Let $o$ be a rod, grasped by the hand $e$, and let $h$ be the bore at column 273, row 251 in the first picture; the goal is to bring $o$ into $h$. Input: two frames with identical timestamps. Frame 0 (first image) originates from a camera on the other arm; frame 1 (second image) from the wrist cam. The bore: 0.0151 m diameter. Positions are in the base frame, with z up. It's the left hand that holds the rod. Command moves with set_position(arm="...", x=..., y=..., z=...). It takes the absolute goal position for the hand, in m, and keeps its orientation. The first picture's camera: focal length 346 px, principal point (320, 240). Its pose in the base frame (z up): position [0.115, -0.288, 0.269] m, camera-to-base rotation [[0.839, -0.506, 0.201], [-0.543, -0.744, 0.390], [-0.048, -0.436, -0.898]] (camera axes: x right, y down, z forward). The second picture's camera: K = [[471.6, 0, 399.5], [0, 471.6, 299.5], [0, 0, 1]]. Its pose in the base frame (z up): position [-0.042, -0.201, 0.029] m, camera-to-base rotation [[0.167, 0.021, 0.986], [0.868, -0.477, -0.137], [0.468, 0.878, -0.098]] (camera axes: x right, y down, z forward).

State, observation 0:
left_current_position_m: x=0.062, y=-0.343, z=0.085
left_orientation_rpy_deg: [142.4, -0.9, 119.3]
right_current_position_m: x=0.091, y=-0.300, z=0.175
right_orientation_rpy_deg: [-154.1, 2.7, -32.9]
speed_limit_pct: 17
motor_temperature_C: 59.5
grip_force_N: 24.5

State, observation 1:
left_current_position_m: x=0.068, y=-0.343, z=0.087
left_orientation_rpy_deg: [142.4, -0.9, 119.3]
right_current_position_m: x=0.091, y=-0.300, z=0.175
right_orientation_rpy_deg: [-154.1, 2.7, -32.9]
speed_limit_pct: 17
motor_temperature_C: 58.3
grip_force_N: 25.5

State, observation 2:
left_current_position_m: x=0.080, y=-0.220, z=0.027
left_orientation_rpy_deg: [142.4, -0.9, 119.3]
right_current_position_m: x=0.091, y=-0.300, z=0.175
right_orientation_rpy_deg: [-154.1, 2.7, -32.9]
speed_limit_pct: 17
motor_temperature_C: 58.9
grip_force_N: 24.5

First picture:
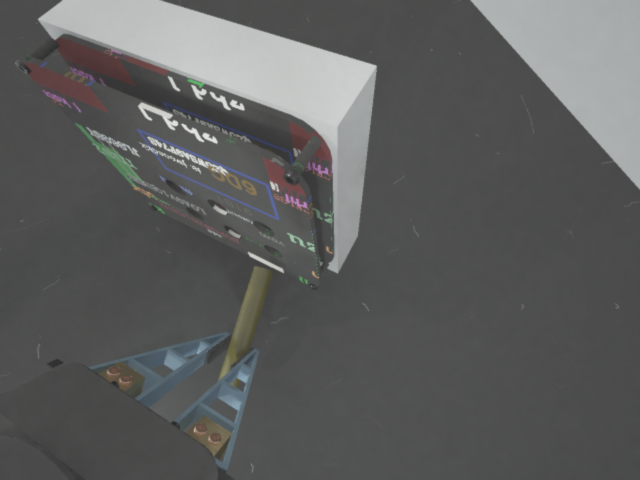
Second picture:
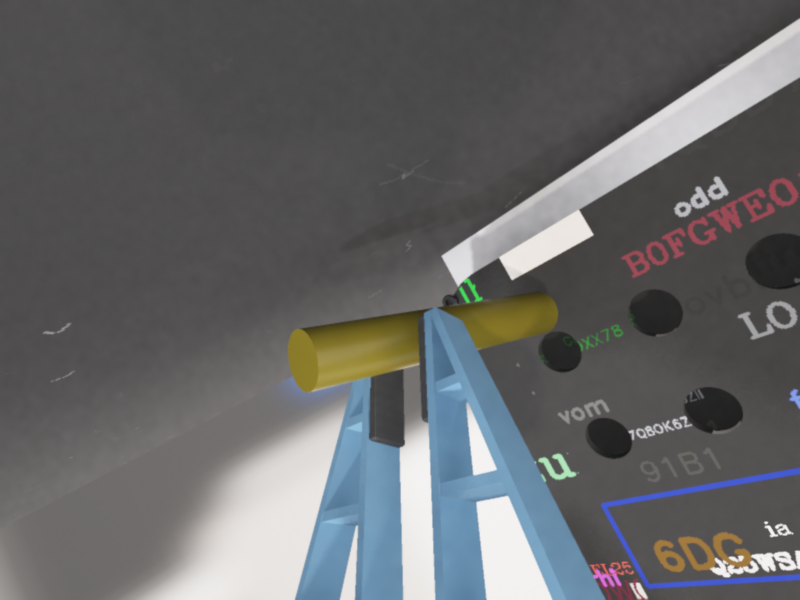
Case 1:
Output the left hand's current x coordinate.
0.080
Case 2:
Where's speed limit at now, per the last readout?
17%
